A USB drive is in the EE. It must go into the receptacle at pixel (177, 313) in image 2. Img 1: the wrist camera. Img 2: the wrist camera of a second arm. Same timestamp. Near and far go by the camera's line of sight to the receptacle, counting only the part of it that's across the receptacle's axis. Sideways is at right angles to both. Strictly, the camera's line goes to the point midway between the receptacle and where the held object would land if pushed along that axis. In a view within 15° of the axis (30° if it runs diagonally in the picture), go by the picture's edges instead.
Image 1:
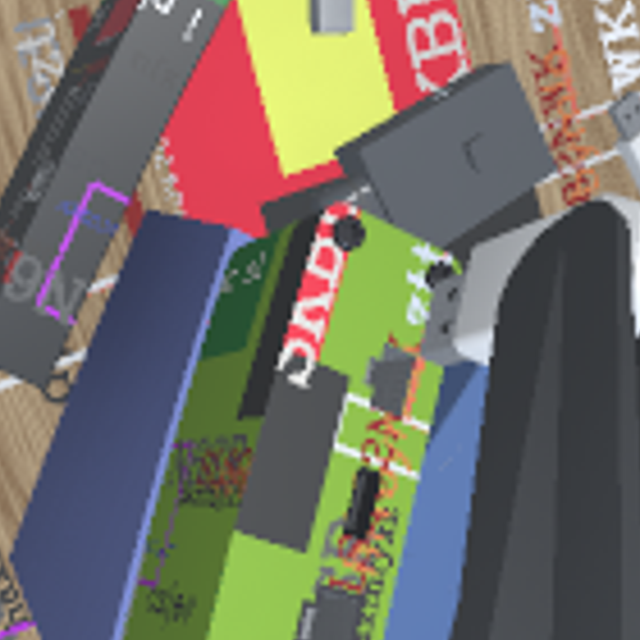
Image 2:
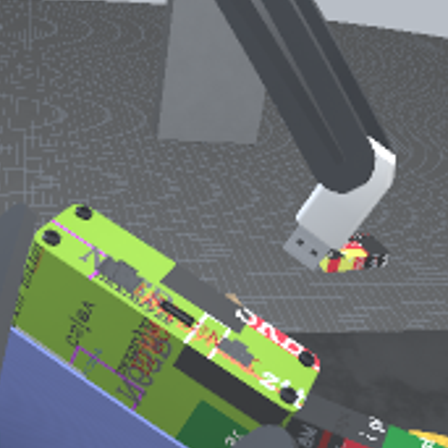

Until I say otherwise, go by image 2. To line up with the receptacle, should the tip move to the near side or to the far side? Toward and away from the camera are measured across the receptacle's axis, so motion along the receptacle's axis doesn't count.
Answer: near side
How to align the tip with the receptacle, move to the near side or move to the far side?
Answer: near side
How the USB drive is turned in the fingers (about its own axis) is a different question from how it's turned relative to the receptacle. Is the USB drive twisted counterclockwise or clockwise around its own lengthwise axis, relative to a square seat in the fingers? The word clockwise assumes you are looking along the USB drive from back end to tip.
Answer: counterclockwise
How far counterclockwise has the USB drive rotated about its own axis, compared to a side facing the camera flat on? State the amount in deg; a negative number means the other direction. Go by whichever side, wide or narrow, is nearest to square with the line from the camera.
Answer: 2
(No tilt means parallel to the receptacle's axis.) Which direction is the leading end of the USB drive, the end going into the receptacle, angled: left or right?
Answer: left
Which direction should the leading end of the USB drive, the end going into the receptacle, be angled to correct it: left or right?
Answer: right
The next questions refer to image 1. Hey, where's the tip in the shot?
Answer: (437, 324)
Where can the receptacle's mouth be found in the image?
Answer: (362, 503)
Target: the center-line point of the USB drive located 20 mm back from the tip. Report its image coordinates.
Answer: (525, 296)
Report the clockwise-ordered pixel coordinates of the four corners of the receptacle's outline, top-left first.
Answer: (359, 464), (383, 473), (367, 541), (342, 534)
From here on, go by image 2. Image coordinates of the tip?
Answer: (299, 256)
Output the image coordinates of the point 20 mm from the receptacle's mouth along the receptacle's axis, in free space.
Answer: (201, 269)
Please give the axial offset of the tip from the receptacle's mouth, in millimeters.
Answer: 34.2
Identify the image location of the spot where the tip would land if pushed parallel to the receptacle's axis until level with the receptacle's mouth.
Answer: (251, 329)
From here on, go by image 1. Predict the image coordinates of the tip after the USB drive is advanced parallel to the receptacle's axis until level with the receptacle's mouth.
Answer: (326, 349)
